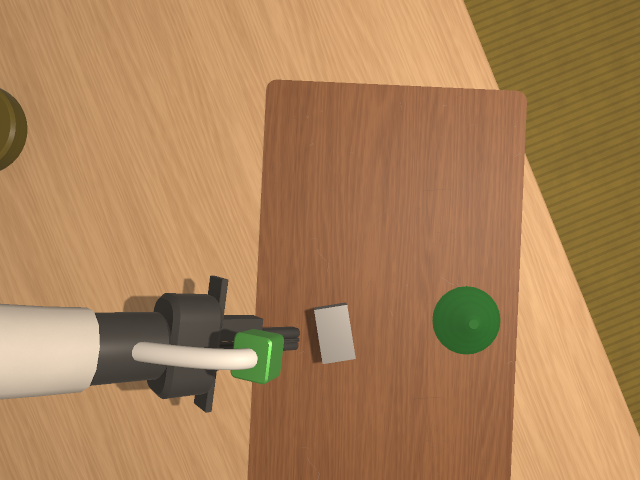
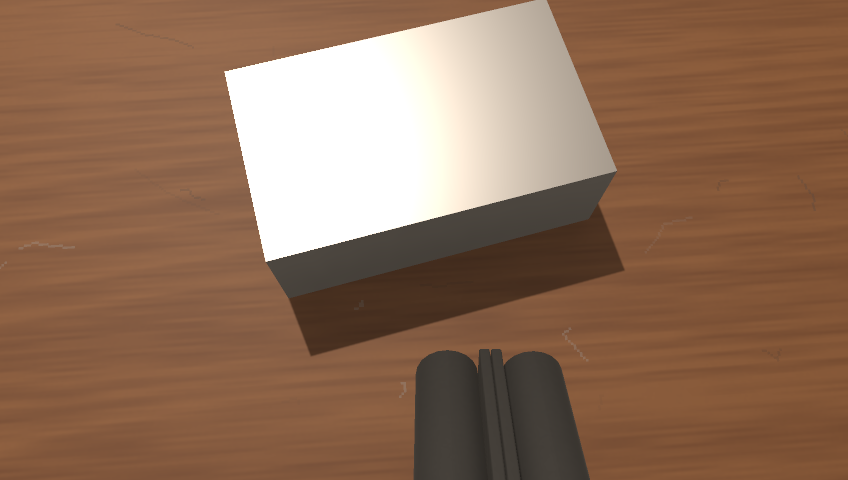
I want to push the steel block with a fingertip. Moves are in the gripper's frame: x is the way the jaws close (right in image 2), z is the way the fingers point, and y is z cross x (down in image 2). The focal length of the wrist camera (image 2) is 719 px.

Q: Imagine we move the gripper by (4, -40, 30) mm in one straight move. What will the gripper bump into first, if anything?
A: The steel block
